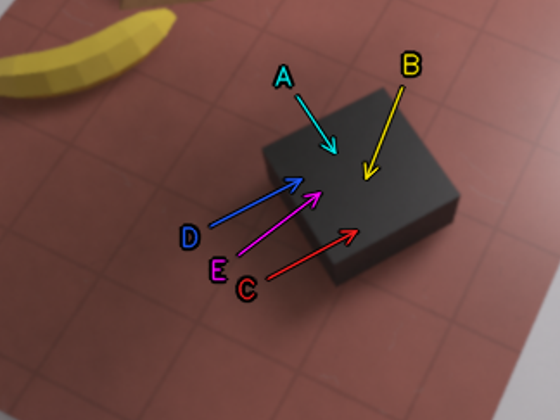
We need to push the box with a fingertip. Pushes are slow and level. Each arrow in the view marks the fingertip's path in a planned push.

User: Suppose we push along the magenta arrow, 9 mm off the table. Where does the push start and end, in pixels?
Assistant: From (238, 255) to (319, 193)

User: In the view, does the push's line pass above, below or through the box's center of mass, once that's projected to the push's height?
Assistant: Above it

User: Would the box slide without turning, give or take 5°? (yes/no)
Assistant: no
